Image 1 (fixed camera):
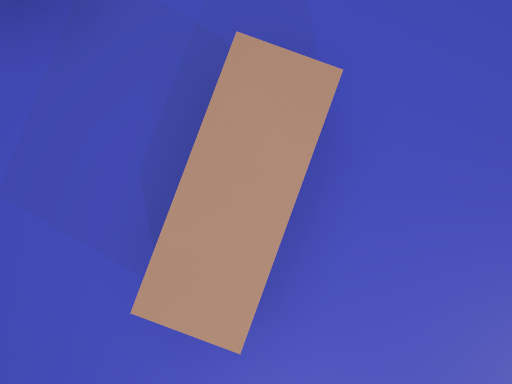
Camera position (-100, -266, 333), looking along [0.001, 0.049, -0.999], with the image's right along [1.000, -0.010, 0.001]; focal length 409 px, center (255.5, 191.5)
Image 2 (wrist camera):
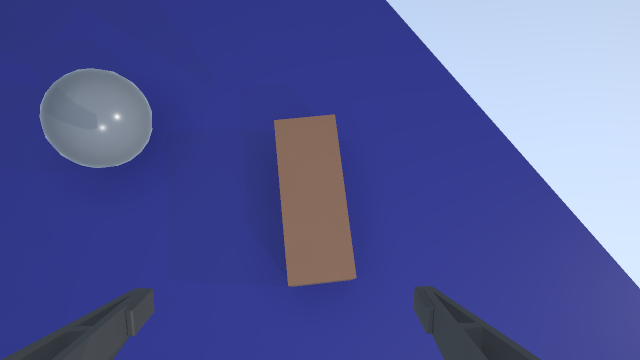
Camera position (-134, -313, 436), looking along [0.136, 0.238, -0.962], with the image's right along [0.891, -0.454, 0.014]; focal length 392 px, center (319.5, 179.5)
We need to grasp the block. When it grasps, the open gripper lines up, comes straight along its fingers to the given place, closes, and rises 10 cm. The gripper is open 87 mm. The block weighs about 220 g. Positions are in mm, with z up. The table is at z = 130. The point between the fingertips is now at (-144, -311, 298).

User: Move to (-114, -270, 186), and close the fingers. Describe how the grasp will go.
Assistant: The fingers miss it, and close on air.

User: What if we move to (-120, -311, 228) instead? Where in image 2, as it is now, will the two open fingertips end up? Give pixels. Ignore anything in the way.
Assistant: (251, 275) and (420, 273)

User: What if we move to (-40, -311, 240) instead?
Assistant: (391, 201) and (559, 200)

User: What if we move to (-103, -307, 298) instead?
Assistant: (261, 234) and (507, 233)

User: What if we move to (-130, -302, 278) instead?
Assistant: (199, 261) and (420, 260)

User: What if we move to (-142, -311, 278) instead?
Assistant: (179, 296) and (405, 294)

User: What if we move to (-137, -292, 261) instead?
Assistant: (186, 249) and (384, 248)
